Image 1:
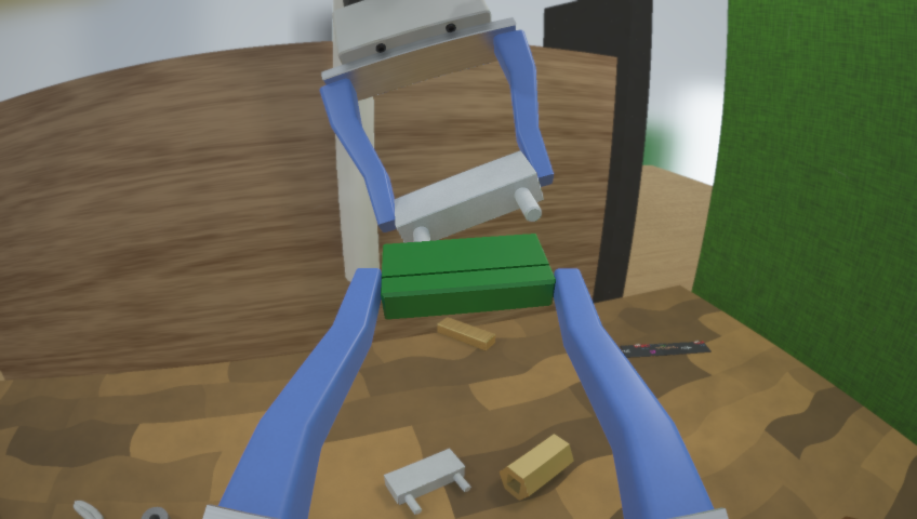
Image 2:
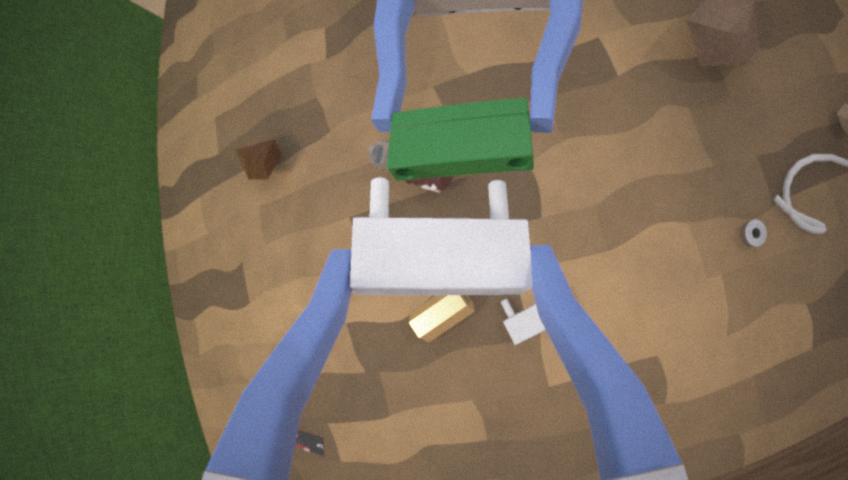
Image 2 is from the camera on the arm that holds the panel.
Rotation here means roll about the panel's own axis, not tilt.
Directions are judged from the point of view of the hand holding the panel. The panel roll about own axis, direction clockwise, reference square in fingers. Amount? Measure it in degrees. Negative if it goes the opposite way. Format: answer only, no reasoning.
6

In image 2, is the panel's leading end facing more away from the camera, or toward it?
away

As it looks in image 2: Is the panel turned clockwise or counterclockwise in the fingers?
clockwise
